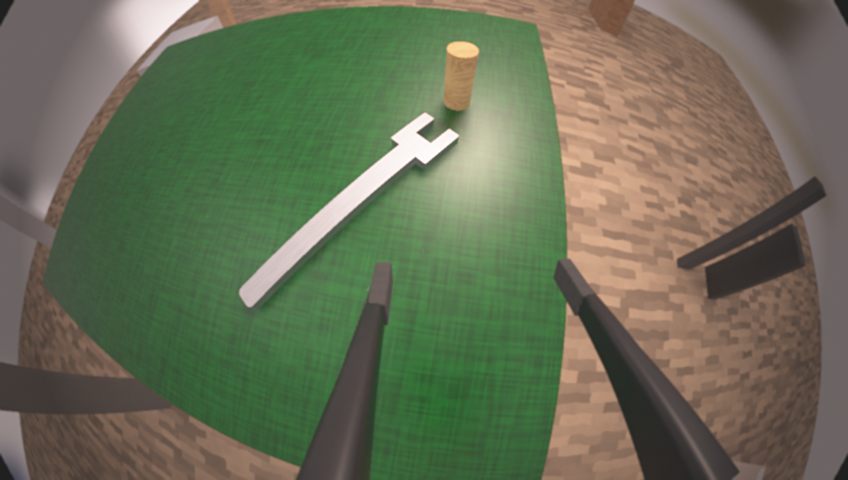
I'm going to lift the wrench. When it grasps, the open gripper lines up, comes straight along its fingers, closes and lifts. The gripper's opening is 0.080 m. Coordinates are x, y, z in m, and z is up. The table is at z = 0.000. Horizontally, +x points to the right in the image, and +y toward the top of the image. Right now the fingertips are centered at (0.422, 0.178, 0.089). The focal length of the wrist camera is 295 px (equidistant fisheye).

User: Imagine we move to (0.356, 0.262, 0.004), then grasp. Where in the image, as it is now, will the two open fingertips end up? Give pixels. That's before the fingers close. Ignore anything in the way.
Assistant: (330, 201) and (422, 199)

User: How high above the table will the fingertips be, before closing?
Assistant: 0.004 m

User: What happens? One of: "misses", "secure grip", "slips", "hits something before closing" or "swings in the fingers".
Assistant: hits something before closing
